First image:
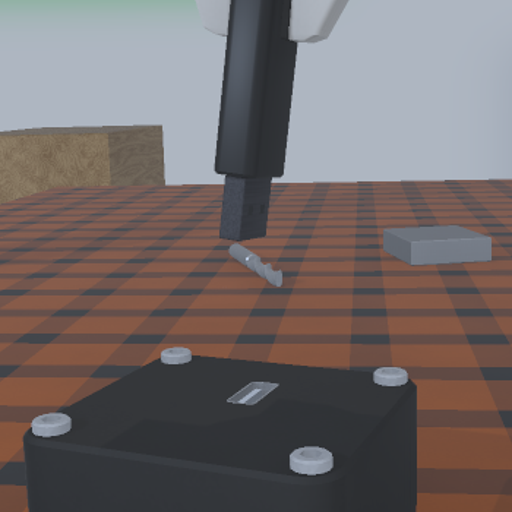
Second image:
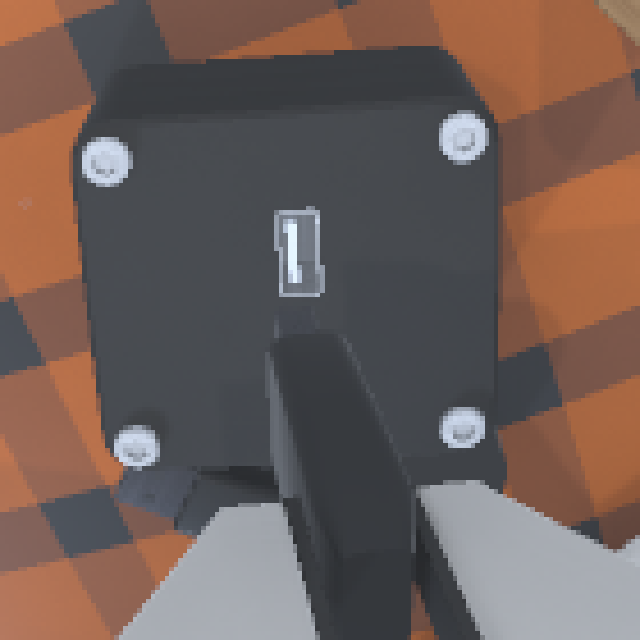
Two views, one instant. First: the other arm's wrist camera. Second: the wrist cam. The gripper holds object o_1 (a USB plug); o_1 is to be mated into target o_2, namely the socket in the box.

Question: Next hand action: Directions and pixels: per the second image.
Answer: Swing the USB plug's rear end 6.6 degrees left and 3.8 degrees away from the camera, pivoting on its tip. Move the USB plug 1.4 mm right and 0.5 mm away from the camera. Then slide it straight in.
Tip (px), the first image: [242, 237]
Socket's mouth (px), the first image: [253, 392]
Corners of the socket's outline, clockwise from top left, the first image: [227, 401], [254, 382], [278, 384], [252, 404]
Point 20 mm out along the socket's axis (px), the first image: [250, 293]
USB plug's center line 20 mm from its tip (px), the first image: [253, 133]
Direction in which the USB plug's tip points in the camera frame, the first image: [-0.10, 0.98, 0.16]
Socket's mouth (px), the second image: [299, 254]
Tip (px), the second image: [293, 354]
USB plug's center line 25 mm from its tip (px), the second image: [327, 454]
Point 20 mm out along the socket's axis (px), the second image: [303, 316]
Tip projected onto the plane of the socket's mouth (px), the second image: [288, 251]
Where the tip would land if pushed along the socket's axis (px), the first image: [247, 391]
